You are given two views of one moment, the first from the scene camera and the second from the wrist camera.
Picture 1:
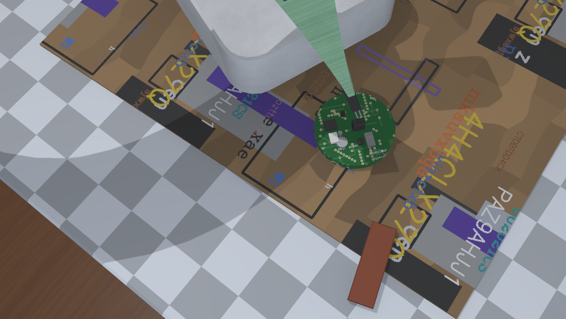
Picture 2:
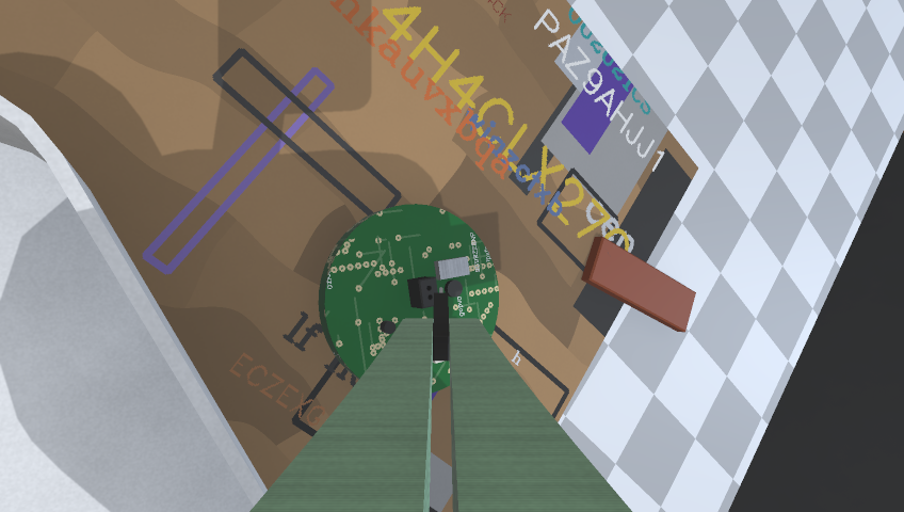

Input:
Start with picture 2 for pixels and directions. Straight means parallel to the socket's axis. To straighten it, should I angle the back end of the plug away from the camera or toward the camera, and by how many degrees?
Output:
Away from the camera, 26 degrees
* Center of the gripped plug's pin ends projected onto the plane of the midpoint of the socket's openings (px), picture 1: (358, 122)
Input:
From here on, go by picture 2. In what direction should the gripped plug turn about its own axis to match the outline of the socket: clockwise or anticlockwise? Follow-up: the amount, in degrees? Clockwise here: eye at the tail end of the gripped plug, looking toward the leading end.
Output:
4° anticlockwise
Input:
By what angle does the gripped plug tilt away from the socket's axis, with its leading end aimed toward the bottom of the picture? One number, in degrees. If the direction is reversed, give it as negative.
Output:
-22
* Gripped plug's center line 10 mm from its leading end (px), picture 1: (354, 106)
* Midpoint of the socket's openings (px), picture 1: (358, 122)
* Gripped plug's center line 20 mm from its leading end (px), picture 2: (441, 326)
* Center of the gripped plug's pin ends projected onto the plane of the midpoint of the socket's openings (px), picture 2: (429, 292)
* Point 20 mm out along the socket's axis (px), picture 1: (361, 108)
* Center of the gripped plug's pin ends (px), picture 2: (441, 293)
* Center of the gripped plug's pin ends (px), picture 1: (359, 117)
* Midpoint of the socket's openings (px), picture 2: (429, 292)
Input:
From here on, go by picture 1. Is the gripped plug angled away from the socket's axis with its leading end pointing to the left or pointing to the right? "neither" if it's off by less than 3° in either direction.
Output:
Right
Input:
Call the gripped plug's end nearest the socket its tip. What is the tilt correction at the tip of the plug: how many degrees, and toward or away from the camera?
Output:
21° away from the camera
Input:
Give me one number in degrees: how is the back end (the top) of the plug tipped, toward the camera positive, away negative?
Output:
-21°
